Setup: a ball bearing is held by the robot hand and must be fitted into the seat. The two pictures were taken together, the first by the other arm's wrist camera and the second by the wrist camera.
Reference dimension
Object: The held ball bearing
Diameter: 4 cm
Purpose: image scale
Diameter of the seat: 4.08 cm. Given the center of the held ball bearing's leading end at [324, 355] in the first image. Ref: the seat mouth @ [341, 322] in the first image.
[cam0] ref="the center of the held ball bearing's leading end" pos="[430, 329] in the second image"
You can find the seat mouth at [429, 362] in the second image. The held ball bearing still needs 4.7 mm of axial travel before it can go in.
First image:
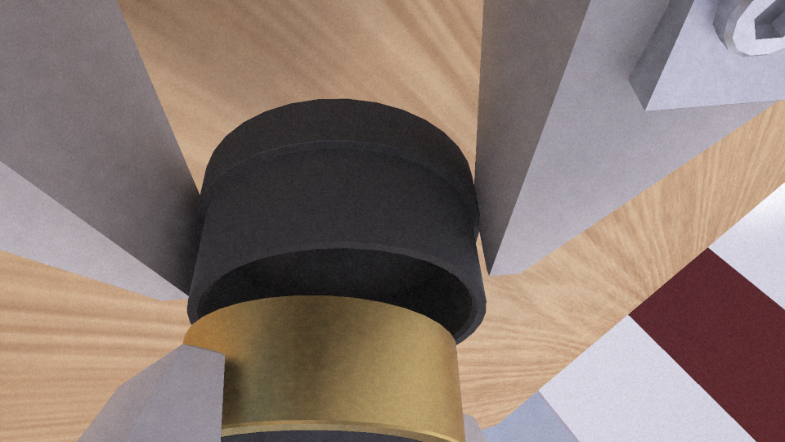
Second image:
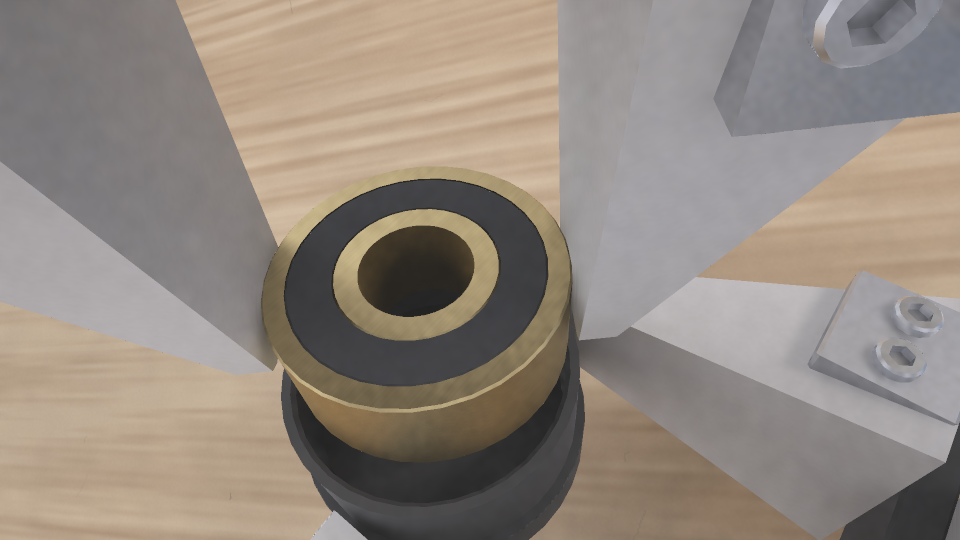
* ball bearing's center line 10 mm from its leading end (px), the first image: [319, 425]
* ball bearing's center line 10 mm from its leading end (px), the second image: [420, 288]
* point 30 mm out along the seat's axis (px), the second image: [387, 232]
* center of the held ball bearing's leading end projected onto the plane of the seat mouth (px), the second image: [435, 346]
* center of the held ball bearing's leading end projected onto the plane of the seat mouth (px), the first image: [324, 326]
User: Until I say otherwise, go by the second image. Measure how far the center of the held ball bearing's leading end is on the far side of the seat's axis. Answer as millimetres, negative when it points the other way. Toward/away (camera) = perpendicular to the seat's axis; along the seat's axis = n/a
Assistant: 2
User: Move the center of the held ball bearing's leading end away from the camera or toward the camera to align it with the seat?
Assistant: toward
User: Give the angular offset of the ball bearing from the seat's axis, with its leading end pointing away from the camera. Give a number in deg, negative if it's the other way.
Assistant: -2
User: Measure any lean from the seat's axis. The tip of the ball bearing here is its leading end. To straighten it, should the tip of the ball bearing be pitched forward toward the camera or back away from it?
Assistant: The tip should be pitched back away from the camera.
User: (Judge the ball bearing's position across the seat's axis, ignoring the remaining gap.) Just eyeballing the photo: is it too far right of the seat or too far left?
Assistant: It's too far right.
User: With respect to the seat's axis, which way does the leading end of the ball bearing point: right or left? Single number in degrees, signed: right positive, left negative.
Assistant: -1
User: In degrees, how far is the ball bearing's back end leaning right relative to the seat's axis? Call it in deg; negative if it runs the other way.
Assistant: 1
